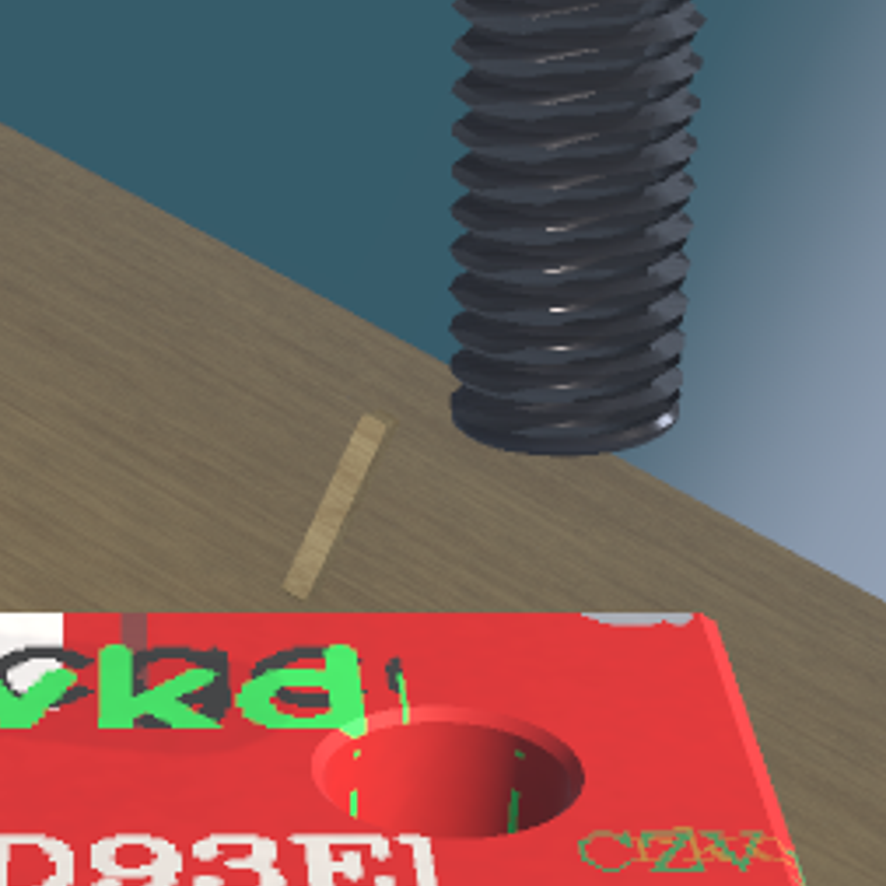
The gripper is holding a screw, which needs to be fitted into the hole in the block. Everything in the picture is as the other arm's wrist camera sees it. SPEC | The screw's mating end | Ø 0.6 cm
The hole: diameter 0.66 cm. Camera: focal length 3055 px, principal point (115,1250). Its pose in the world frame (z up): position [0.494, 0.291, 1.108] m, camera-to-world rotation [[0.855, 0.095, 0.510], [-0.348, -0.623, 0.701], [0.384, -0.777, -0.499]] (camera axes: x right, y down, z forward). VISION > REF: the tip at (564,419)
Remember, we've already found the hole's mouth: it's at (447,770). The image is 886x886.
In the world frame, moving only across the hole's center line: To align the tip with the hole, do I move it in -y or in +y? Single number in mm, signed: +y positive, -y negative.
-1
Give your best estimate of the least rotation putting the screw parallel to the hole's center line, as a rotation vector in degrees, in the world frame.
[4, 1, 2]
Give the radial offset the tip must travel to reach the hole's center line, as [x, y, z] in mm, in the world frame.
[-2.9, -1.0, -1.2]
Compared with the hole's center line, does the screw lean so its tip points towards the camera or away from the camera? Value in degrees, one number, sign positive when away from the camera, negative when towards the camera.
-4
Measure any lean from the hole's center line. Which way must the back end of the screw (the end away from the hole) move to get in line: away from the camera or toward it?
Toward it
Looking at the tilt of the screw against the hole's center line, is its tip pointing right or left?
Right
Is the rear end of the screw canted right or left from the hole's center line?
Left
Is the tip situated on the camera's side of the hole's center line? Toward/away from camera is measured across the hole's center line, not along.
No
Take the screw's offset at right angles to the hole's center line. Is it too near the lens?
No
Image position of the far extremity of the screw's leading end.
(566,382)
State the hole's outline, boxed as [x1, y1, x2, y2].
[323, 711, 572, 832]
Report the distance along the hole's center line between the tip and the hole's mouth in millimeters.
9 mm
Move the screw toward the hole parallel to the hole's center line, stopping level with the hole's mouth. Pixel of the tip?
(535,733)
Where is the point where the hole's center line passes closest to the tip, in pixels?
(471,452)
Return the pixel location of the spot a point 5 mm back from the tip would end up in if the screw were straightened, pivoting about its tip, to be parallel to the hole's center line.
(582,223)
